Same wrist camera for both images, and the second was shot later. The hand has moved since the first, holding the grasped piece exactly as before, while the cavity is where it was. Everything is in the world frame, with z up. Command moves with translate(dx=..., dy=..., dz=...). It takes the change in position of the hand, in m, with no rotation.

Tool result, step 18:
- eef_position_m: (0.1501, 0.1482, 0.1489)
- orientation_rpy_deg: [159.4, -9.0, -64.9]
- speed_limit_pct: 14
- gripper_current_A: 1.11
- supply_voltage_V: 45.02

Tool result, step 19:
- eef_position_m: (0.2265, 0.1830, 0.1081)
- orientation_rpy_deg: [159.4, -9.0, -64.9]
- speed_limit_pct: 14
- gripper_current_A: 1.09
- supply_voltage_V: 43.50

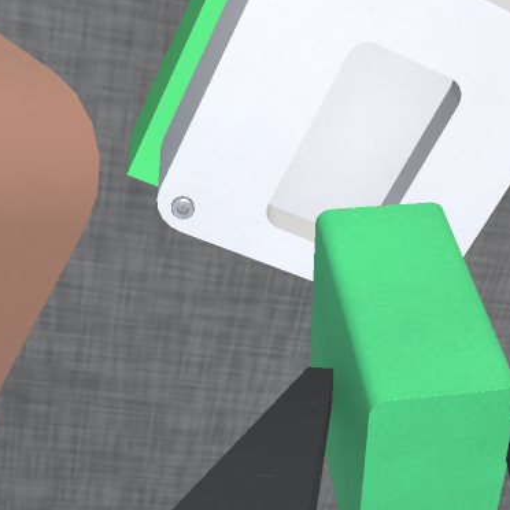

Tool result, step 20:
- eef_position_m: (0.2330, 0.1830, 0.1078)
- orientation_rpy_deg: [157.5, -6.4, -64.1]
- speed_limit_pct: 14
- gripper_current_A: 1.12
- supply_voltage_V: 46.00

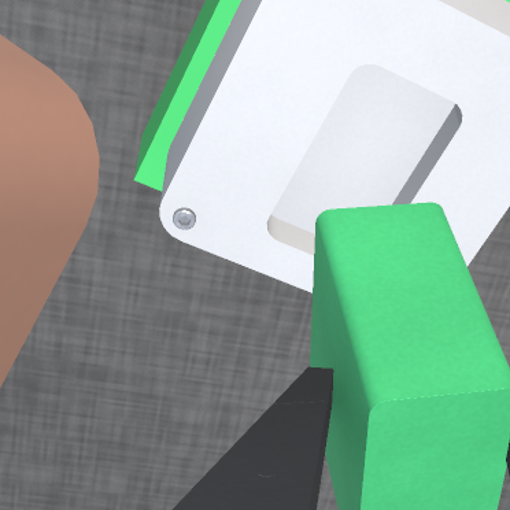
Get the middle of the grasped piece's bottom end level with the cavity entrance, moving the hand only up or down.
translate(dx=0.0000, dy=0.0000, dz=-0.0440)
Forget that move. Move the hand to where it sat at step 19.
translate(dx=-0.0065, dy=0.0000, dz=0.0003)
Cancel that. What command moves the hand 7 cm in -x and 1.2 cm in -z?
translate(dx=-0.0700, dy=0.0000, dz=-0.0120)
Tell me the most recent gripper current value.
1.12 A
